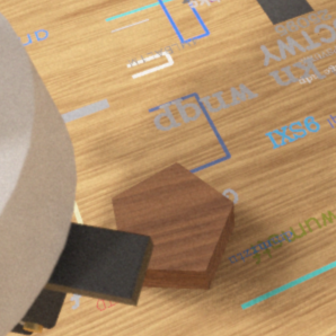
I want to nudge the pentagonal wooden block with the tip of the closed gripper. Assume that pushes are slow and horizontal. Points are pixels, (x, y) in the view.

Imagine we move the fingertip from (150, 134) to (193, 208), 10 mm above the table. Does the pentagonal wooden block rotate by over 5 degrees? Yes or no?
Yes
